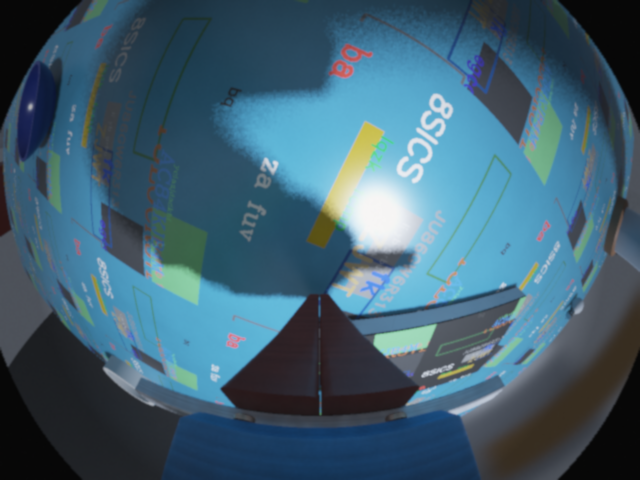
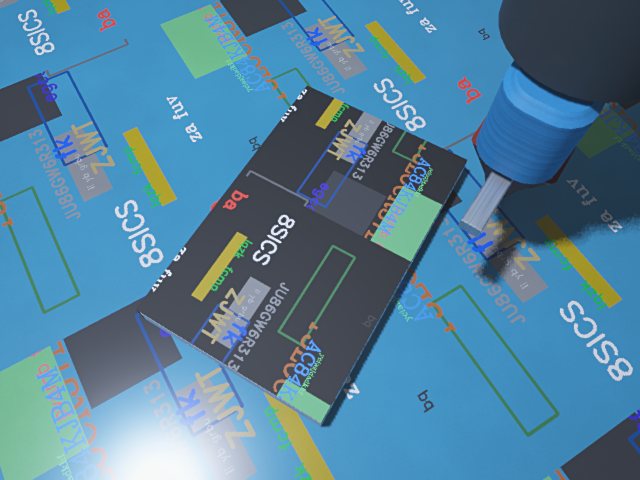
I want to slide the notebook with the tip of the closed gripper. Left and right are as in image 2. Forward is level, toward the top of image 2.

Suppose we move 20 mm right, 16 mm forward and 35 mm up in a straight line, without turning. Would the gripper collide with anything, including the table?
No.
